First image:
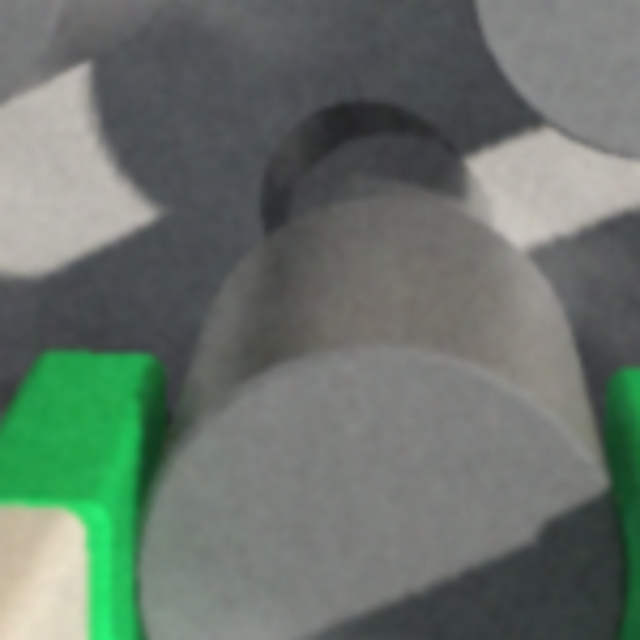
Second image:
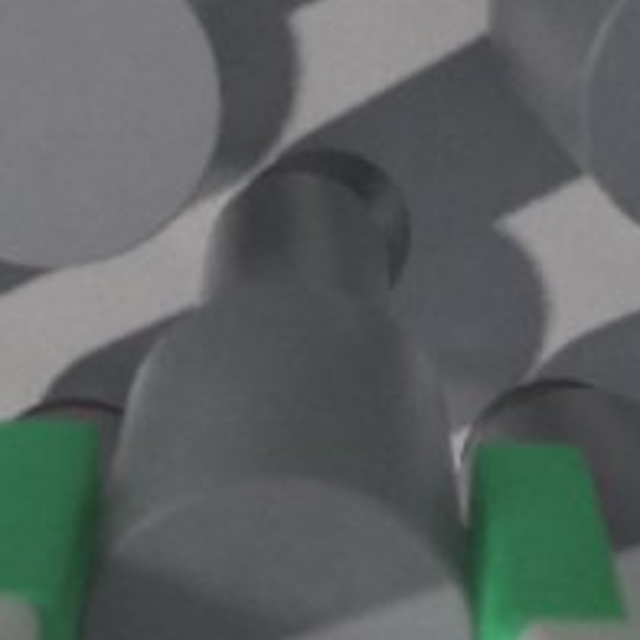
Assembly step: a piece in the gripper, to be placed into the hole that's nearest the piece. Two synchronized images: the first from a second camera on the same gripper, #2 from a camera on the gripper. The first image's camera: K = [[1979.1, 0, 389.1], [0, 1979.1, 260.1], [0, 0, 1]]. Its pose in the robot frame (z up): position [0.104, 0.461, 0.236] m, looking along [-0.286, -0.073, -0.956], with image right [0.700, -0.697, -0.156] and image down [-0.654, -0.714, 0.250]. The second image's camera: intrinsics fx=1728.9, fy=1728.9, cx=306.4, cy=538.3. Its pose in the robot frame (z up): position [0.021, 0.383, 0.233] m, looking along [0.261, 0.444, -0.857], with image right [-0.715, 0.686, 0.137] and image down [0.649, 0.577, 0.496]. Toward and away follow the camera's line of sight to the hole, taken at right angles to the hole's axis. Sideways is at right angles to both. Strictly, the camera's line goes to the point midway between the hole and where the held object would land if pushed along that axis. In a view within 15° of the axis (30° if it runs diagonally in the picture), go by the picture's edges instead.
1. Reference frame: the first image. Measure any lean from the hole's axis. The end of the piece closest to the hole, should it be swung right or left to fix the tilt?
It should be swung right.
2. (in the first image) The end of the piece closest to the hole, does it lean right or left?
It leans left.
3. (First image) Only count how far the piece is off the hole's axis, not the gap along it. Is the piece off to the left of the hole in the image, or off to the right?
It's off to the right.
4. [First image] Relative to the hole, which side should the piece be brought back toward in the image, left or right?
Left
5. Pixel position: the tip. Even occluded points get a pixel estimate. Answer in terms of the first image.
[390, 235]
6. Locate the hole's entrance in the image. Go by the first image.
[365, 207]
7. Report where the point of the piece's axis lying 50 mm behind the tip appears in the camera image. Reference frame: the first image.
[385, 413]
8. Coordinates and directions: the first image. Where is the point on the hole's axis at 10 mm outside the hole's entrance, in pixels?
[348, 231]
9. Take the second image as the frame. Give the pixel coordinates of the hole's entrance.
[318, 240]
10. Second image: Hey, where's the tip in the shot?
[295, 260]
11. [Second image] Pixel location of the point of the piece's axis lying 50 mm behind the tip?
[286, 469]
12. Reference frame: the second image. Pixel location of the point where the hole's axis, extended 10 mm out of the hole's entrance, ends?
[332, 272]
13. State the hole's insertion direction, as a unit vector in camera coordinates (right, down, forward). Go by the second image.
[-0.14, -0.50, 0.86]
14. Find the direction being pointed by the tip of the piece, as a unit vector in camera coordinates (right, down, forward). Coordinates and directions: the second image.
[0.01, -0.49, 0.87]
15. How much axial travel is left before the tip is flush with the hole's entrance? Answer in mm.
8.1 mm
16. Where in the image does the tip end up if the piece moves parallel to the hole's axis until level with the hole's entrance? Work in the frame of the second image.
[286, 235]
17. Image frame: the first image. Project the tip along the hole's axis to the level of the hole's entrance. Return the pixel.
[403, 216]
